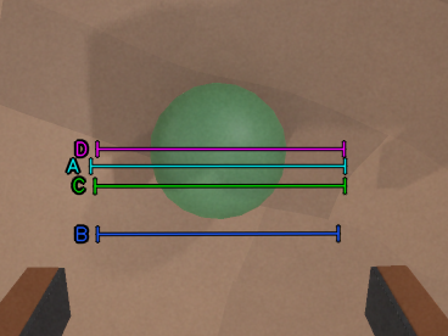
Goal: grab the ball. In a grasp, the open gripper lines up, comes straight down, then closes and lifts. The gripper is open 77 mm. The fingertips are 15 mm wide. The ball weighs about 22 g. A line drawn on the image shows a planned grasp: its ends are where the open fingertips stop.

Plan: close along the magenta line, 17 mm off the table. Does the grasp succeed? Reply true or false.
true
